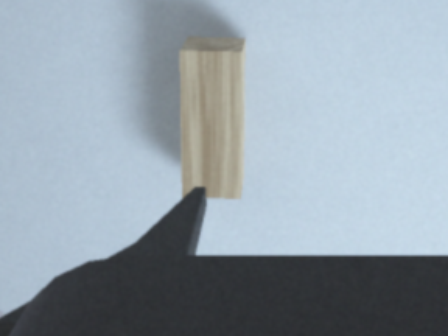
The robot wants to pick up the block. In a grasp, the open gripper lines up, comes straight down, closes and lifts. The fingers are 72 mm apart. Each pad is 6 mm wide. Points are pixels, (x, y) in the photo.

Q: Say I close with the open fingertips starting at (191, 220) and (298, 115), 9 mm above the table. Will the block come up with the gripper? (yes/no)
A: no
